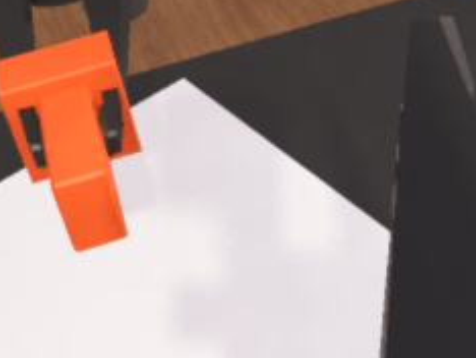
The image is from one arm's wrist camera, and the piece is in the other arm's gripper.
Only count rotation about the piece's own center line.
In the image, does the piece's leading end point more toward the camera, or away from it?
toward
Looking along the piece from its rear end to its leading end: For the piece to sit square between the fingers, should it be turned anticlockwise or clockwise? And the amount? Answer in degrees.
anticlockwise, 6°
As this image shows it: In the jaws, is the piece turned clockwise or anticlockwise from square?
anticlockwise
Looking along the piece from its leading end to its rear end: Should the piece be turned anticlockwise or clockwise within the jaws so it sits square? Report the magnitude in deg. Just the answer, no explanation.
clockwise, 6°
